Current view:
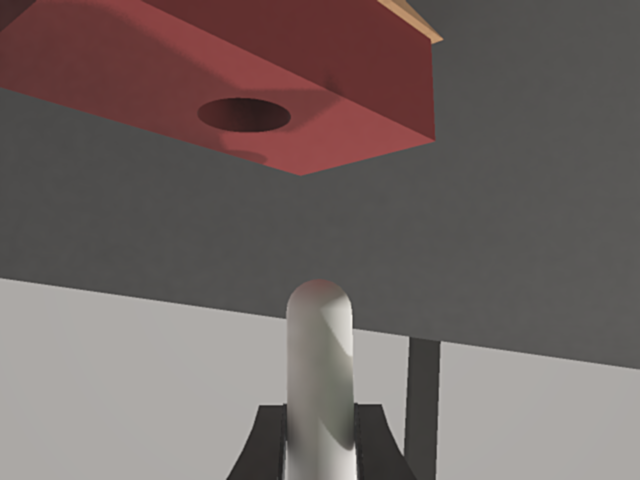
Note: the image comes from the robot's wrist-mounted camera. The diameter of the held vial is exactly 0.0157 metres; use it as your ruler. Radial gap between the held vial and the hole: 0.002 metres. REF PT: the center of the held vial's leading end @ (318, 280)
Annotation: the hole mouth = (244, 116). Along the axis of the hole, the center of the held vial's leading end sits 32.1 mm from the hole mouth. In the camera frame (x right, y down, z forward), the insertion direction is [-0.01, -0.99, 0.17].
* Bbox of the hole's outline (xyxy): [197, 97, 290, 132]
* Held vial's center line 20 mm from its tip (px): (319, 364)
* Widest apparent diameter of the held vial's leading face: 13 px
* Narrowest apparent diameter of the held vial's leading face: 2 px
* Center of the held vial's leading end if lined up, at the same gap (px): (242, 268)
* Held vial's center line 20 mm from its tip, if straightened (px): (319, 364)
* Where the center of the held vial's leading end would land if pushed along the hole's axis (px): (317, 153)
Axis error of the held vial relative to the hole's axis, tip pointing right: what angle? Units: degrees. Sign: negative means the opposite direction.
0
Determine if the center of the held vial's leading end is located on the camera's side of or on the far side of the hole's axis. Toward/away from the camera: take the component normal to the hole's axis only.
Far side
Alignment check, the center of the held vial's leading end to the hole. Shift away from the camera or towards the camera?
Towards
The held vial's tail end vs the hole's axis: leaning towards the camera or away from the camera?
Towards
